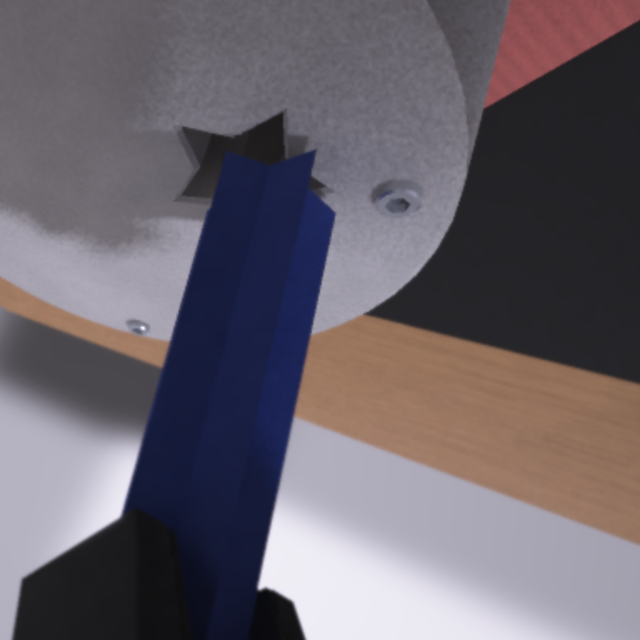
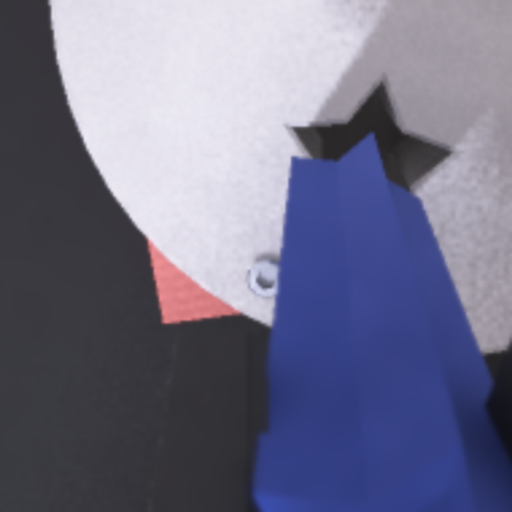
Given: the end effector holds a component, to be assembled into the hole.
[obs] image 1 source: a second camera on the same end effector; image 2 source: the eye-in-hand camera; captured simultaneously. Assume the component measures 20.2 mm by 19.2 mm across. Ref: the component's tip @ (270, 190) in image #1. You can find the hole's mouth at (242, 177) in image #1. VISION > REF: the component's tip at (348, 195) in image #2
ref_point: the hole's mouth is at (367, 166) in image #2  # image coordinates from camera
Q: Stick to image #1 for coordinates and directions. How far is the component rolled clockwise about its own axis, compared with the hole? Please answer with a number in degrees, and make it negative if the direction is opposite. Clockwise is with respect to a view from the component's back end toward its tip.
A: 10
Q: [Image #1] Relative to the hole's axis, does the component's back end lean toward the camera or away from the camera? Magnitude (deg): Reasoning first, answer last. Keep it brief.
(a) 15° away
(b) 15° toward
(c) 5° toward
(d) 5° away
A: Tip at (270, 190)
50 mm back along its center line: (197, 485)
If it were straight, that would be at (174, 486)
The difference has a component of 5.8 px toward the camera
At about 1.4 px/mm, that's 5.8 / 1.4 = 4.1 mm
Its back end leans asin(4.1 / 50) = 5° that way, so its tip points away from the camera
Final answer: c
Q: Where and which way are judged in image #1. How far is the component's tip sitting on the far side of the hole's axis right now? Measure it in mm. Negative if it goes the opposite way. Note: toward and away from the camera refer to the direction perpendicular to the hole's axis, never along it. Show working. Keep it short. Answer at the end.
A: Tip at (270, 190), hole at (242, 177)
Gap along the axis ≈ 2.2 mm
Pushed straight in, it lands at (274, 178)
Its miss has a component of 6.0 px toward the camera
Scale that way ≈ 4.67 px/mm
Offset = 6.0 / 4.67 = 1.3 mm
Final answer: -1.3
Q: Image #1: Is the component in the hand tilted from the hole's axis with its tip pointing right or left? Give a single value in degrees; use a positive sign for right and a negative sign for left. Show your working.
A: Tip at (270, 190)
50 mm back along its center line: (197, 485)
If it were straight, that would be at (174, 486)
The difference has a component of 19.4 px right
At about 7.36 px/mm, that's 19.4 / 7.36 = 2.6 mm
Its back end leans asin(2.6 / 50) = 3° that way, so its tip points left
Final answer: -3
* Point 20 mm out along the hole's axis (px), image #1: (206, 284)
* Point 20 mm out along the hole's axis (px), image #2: (374, 190)
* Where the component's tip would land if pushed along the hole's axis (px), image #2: (347, 192)
